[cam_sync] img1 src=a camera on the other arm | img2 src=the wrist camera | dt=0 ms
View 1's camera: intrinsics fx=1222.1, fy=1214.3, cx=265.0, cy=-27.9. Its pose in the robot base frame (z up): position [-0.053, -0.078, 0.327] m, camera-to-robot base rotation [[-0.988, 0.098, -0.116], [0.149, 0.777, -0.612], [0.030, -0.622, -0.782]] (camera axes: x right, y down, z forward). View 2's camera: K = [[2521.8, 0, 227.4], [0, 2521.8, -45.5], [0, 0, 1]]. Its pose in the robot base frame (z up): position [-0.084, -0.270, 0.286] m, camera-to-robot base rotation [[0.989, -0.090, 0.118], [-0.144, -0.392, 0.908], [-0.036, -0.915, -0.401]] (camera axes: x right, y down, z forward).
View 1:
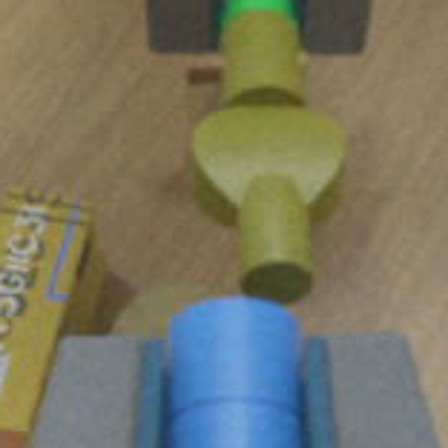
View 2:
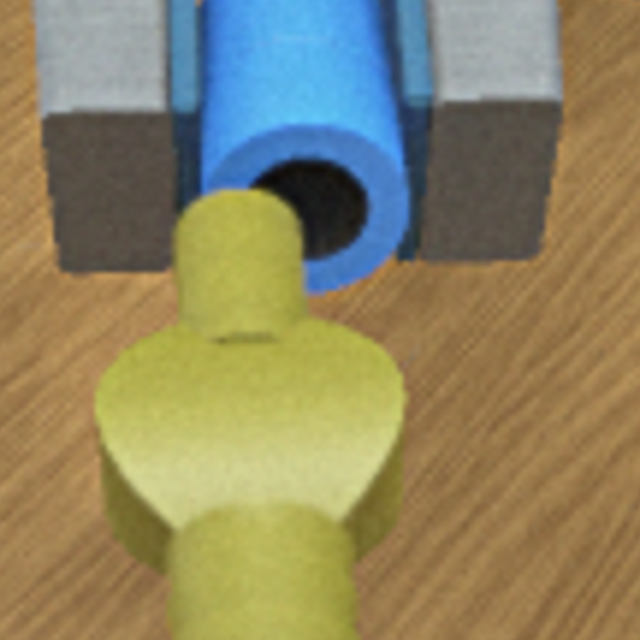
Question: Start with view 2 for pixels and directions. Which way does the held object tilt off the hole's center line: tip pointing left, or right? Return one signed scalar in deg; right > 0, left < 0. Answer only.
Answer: -1
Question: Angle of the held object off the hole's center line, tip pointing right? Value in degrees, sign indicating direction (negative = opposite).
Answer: -1
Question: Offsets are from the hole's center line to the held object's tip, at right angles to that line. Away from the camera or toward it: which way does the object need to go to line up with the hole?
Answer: away
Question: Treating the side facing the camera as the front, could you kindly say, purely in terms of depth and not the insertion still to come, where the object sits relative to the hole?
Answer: In front of it
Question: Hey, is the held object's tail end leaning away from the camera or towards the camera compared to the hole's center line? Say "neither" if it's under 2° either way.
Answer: away
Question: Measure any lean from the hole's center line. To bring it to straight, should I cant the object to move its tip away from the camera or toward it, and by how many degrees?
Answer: Tip away from the camera, 10°
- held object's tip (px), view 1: x=276, y=284
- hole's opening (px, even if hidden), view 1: x=234, y=331
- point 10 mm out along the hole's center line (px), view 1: x=233, y=247
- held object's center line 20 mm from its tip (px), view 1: x=267, y=151
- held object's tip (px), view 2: x=237, y=231
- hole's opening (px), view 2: x=305, y=210
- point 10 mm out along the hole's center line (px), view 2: x=313, y=303
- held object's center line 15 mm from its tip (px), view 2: x=249, y=412
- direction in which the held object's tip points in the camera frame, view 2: [-0.05, -0.63, 0.78]
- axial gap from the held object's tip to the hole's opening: 4.4 mm
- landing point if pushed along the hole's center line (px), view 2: x=235, y=191
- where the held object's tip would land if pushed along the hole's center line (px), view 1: x=278, y=322
